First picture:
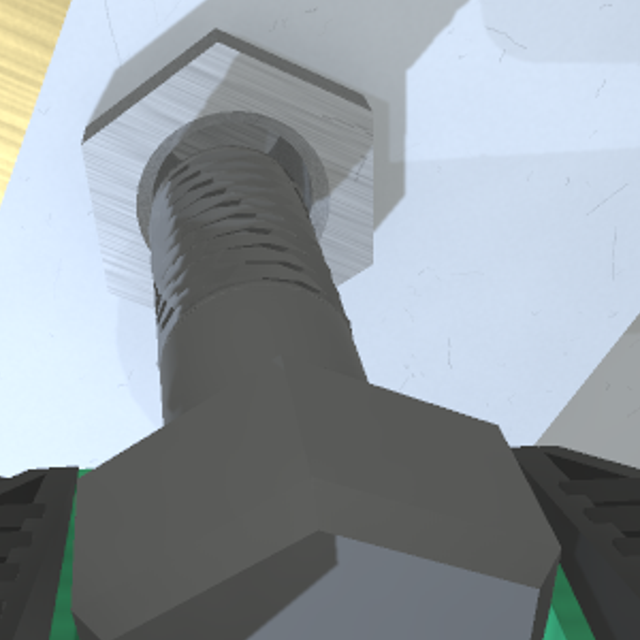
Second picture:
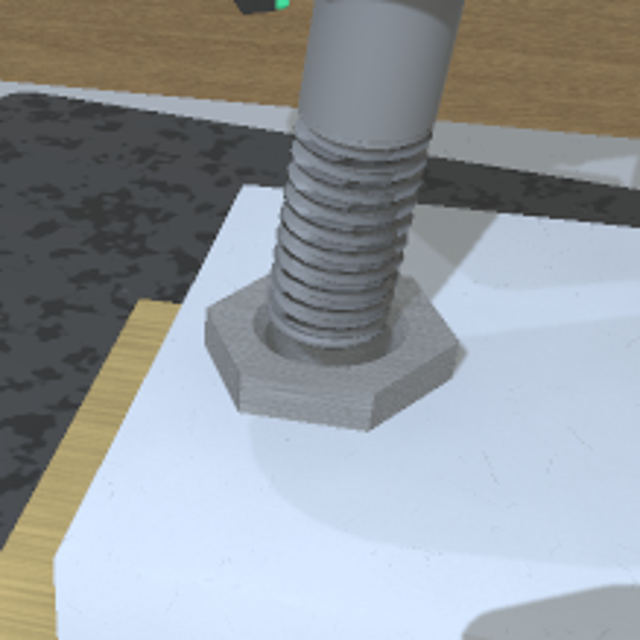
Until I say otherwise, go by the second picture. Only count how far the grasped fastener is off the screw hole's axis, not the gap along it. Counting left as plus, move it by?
-1 mm
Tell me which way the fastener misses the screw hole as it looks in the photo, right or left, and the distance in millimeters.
Left, 1 millimeter
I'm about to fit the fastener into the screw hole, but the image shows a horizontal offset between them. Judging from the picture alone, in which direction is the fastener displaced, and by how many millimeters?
Left, 1 mm.
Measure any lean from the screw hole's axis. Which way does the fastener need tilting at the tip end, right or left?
Right
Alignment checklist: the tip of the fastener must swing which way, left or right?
right
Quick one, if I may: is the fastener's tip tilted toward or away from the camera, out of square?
Away
